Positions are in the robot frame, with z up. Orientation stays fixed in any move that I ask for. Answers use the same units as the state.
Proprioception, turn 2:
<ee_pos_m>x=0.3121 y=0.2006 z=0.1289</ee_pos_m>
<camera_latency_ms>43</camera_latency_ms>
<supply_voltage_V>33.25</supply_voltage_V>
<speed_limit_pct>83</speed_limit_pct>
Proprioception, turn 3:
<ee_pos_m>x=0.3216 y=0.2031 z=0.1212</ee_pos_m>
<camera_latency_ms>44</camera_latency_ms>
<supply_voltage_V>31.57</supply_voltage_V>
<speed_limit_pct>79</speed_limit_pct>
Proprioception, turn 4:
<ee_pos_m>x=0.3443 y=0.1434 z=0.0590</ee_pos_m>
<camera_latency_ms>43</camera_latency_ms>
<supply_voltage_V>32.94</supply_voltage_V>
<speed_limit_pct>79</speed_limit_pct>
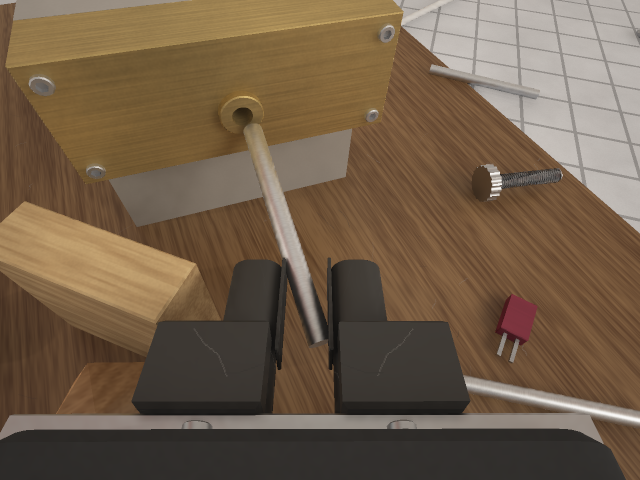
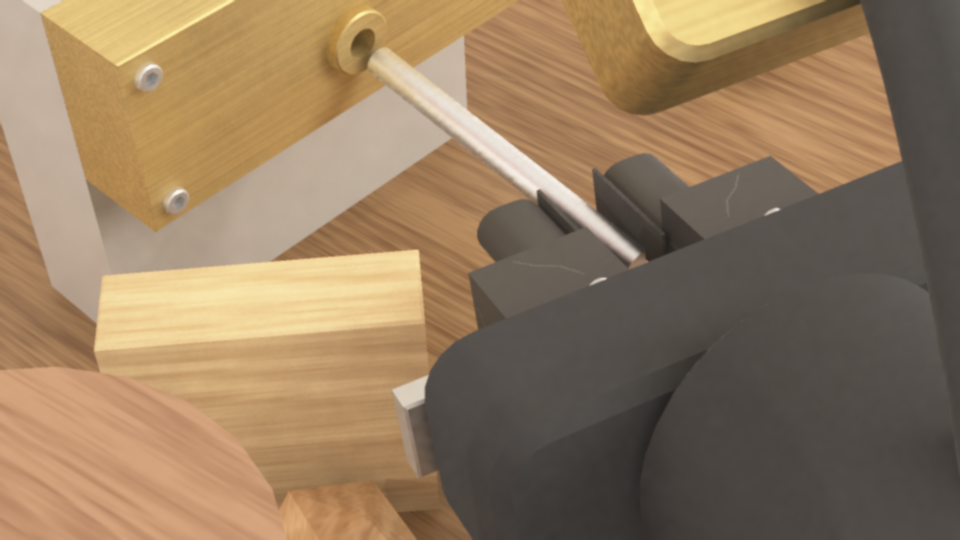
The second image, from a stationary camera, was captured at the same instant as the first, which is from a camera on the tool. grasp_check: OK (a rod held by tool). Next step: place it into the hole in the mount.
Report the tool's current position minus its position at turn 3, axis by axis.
x=0.0227 y=-0.0597 z=-0.0622

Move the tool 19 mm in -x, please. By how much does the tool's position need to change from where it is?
x=-0.0190 y=0.0000 z=0.0000

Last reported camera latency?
43 ms
